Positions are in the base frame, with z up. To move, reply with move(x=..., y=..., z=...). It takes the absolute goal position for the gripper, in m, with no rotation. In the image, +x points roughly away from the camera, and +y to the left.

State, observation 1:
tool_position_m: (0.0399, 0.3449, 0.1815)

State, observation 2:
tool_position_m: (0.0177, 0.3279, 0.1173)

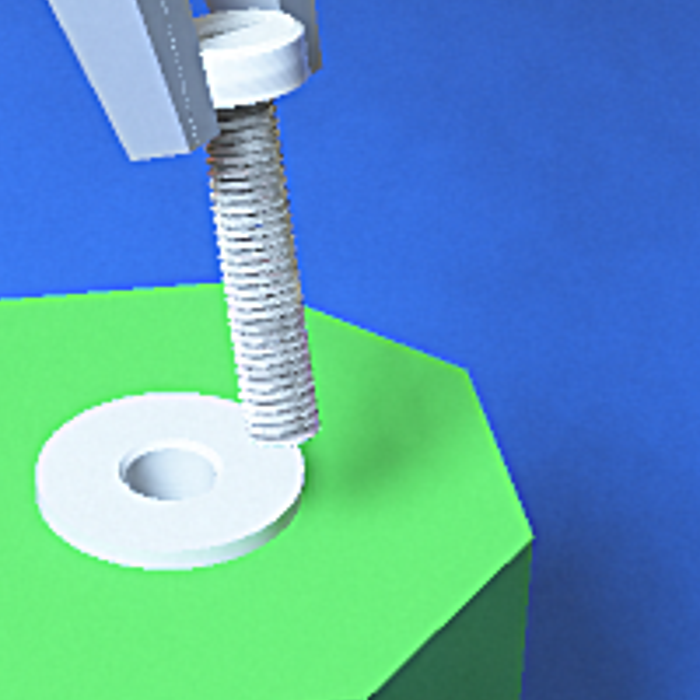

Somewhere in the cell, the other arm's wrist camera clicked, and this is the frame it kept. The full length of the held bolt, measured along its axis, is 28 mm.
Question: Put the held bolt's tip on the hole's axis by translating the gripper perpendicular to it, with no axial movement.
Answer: move(x=0.0252, y=0.3359, z=0.1173)
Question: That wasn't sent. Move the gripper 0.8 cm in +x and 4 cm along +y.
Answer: move(x=0.0257, y=0.3679, z=0.1173)
